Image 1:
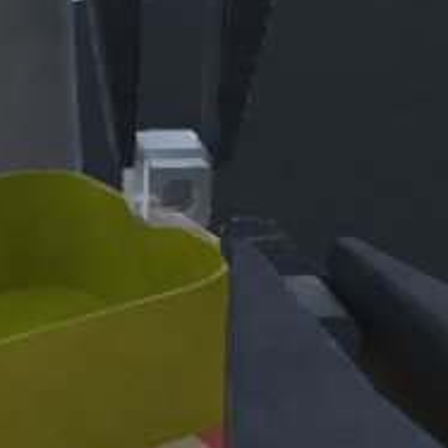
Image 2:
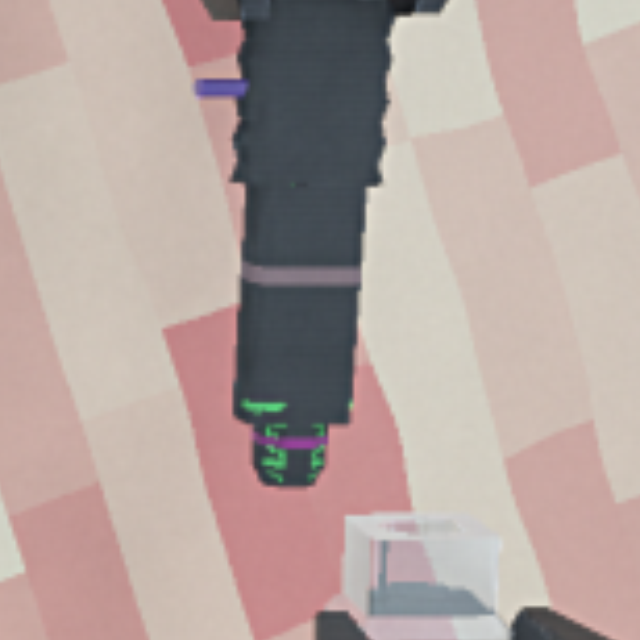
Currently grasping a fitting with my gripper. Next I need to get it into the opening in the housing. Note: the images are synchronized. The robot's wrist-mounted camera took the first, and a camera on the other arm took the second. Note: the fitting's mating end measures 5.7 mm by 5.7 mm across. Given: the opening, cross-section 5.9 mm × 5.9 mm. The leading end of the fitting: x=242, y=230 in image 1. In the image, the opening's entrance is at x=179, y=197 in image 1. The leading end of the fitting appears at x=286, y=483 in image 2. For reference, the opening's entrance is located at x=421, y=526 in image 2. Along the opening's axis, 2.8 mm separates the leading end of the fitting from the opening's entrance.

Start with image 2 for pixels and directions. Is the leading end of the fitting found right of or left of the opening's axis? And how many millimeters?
Left, 10.8 mm

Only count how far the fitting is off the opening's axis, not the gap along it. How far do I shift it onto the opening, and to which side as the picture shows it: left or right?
10.8 mm to the right

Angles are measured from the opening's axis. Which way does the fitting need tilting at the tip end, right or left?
Right

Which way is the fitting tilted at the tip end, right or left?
Left

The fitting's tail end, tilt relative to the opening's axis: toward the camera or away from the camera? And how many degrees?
Toward, 1 degree

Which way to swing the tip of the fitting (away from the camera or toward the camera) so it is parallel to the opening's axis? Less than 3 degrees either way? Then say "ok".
ok

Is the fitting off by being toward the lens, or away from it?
Away from the lens, 2.5 mm.

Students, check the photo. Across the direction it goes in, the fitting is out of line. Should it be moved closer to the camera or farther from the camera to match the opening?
Closer
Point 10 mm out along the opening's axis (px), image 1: x=189, y=212
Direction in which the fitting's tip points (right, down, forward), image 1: [0.07, -0.25, 0.97]
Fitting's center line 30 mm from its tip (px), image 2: x=311, y=110
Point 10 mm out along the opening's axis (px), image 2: x=426, y=402
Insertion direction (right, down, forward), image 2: [0.01, 0.97, 0.24]
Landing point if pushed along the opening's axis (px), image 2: x=285, y=516
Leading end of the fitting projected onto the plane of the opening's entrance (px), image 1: x=238, y=225
